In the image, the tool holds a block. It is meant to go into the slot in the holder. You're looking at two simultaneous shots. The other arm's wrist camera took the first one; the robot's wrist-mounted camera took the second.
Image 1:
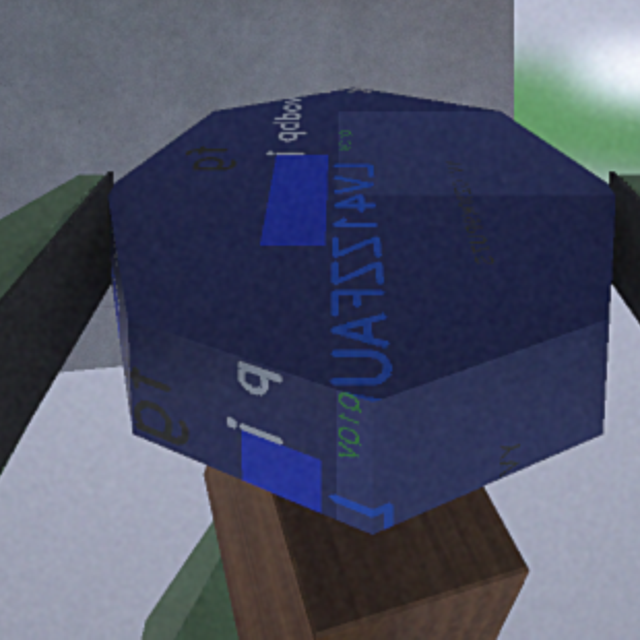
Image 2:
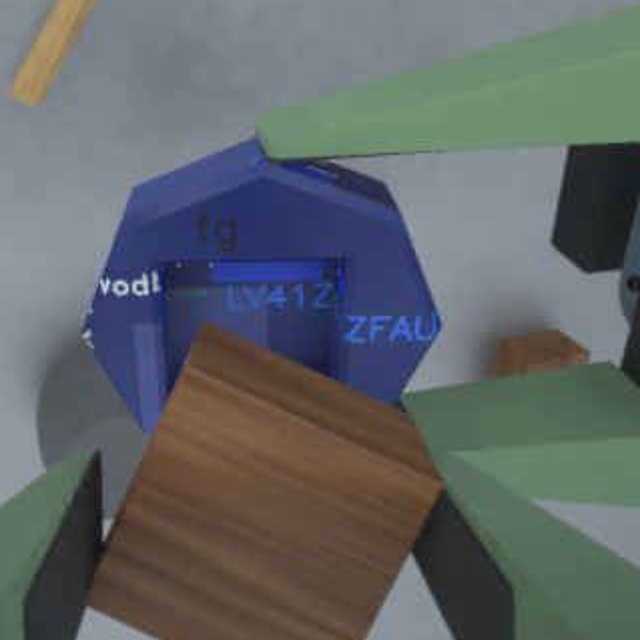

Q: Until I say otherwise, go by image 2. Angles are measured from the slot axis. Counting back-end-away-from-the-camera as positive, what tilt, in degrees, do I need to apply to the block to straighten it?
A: 19 degrees
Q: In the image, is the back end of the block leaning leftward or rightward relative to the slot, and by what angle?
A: Leftward, 3°
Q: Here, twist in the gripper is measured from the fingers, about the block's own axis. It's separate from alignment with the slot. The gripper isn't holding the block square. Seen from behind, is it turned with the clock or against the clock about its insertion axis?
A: It's turned with the clock.
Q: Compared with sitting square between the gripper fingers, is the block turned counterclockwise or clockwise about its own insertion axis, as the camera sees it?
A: Clockwise
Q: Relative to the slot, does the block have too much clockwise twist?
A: Yes.
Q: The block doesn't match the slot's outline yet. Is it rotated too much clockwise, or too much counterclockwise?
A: It's rotated too much clockwise.
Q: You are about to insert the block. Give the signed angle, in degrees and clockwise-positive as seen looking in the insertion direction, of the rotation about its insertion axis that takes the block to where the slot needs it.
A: -25°
